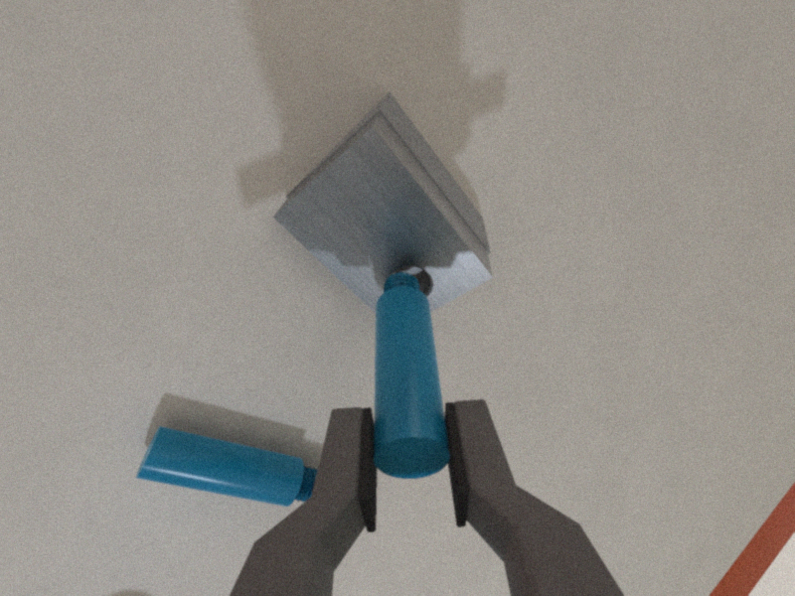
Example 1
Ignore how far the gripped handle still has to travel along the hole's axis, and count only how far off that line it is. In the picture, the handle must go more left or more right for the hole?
More right

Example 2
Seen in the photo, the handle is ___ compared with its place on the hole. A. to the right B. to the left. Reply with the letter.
B

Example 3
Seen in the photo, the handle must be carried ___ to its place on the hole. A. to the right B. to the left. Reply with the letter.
A

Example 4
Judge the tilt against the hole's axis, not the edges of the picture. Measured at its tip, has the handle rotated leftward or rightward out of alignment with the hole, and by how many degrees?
Leftward, 6°

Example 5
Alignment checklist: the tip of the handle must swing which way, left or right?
right

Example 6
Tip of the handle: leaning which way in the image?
Left
